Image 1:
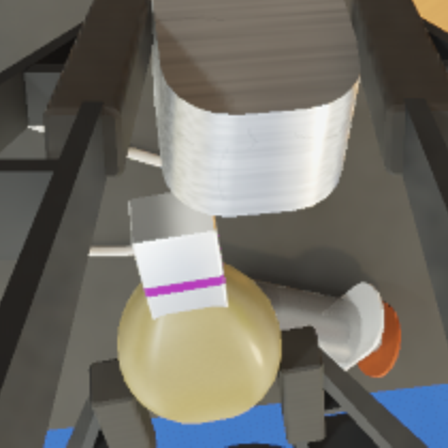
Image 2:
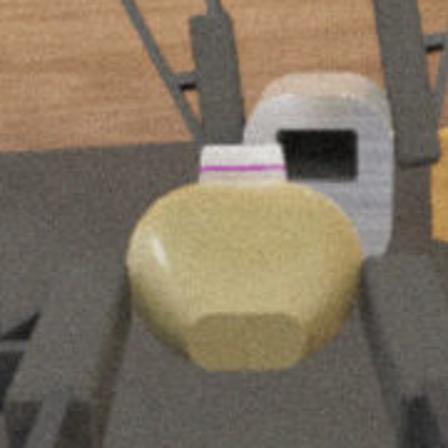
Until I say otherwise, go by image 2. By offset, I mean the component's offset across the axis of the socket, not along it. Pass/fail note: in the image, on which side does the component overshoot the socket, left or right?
Left
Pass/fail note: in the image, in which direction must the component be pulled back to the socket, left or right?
Right
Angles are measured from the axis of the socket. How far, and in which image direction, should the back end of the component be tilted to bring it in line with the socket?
7° to the left
